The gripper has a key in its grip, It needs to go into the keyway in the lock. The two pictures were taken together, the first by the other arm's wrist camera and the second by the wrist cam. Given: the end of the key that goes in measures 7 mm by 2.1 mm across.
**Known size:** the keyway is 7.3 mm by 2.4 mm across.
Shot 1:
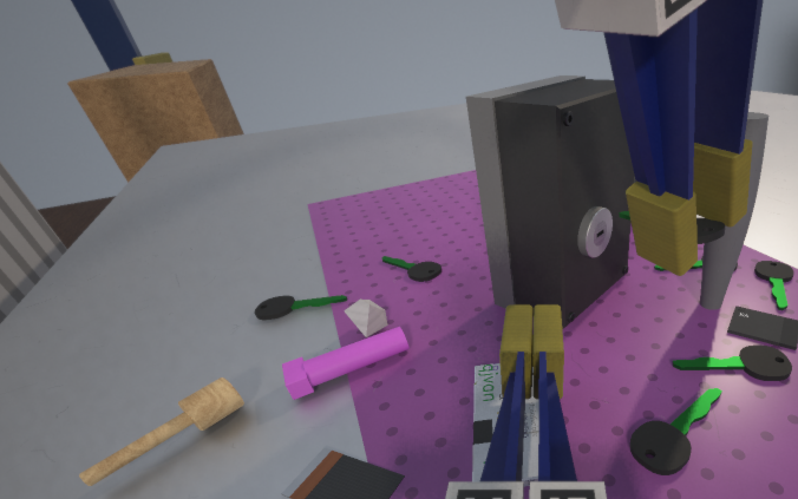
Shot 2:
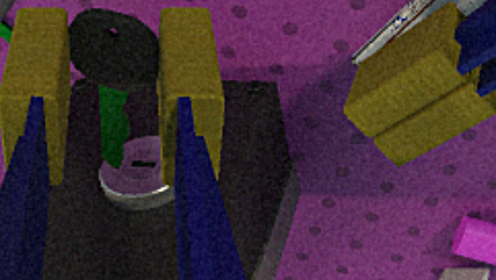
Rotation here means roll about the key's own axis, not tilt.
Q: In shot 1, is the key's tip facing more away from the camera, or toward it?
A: away
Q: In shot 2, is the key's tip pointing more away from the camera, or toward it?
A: away
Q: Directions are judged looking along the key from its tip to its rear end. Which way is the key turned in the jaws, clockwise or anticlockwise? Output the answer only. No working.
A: anticlockwise
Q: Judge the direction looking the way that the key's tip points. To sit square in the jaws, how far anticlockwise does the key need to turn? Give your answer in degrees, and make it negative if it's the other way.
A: 20
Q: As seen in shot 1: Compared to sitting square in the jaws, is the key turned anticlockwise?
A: no
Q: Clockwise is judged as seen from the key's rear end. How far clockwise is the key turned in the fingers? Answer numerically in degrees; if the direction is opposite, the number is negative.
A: 20
